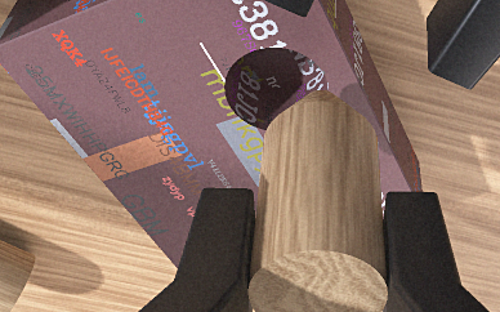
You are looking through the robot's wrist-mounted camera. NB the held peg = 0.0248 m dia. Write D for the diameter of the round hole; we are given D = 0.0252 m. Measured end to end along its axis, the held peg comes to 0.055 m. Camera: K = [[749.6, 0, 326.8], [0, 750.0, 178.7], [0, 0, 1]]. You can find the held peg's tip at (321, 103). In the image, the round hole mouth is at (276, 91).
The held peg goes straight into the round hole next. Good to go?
No. Shift the held peg 10.7 mm left and 3.6 mm to the far side. Then guide it straight in.
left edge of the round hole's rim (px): (224, 88)
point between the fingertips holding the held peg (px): (319, 227)
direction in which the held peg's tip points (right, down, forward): [0.01, -0.69, 0.72]
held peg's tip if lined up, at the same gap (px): (274, 113)
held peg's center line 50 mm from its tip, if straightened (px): (317, 273)
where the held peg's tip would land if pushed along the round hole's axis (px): (322, 82)
